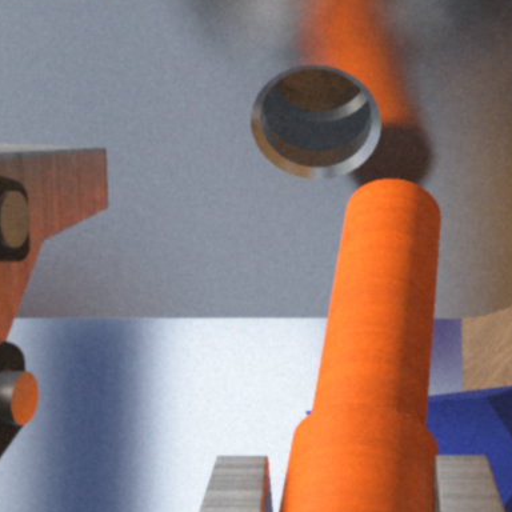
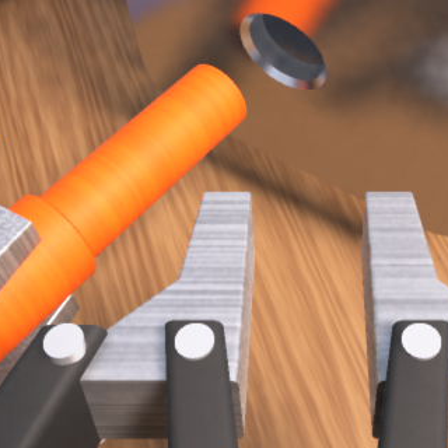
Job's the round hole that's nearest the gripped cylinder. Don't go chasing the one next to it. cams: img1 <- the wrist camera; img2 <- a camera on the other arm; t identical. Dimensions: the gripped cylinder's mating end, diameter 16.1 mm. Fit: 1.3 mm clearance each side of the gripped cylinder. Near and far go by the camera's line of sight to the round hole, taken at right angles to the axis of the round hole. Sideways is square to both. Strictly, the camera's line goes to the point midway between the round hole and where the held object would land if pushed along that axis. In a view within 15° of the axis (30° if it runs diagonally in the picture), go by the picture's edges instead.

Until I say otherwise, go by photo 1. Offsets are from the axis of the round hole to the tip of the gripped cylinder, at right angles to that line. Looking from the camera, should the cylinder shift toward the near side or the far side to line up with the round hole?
Near side

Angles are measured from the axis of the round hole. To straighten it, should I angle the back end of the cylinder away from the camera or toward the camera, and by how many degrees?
Toward the camera, 5 degrees

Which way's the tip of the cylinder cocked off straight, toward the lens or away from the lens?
Toward

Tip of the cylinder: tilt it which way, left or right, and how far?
6° to the left

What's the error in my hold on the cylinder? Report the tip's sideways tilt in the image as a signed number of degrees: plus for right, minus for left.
6°

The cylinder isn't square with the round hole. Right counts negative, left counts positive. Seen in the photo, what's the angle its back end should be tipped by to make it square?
-6°

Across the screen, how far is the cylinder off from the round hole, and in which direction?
13.0 mm to the right

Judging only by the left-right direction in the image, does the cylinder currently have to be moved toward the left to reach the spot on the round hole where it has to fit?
Yes
